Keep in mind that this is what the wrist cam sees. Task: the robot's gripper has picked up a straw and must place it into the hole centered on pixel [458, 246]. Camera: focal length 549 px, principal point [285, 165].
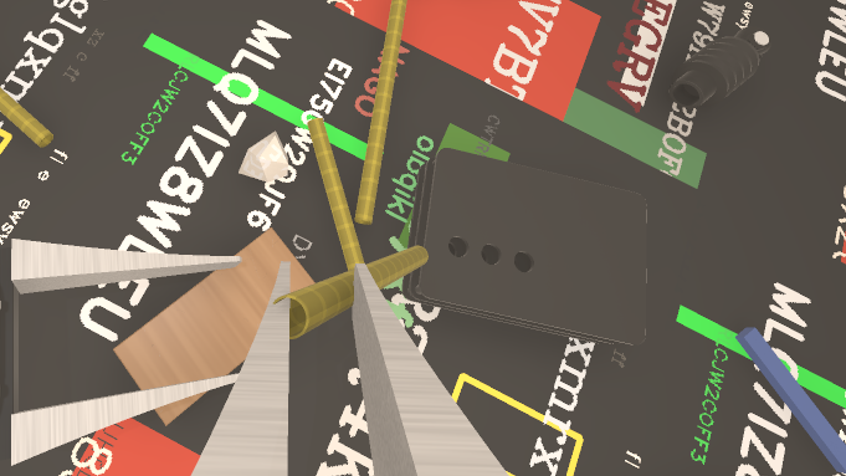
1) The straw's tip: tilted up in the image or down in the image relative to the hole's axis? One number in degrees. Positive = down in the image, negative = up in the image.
-1

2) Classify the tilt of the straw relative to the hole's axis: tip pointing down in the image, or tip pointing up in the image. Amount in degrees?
Up, 1 degree

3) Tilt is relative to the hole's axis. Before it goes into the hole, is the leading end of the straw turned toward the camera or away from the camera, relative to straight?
away

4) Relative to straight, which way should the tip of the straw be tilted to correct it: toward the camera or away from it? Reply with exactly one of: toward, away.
toward

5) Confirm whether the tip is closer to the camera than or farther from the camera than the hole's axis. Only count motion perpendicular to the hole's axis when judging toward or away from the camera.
Closer

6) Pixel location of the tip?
[418, 255]

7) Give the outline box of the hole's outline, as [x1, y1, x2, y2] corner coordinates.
[448, 236, 468, 257]

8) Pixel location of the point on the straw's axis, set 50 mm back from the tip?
[396, 266]

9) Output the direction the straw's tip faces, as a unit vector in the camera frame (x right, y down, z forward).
[0.41, 0.06, 0.91]

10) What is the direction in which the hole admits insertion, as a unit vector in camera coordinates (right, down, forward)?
[-0.11, 0.28, 0.95]

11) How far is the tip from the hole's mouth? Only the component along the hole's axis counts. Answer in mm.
18.5 mm

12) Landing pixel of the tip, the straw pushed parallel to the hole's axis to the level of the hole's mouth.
[406, 260]

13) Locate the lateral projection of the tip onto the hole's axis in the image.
[473, 241]

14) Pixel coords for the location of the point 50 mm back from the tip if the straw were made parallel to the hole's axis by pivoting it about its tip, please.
[457, 241]

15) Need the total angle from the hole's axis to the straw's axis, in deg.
33 degrees
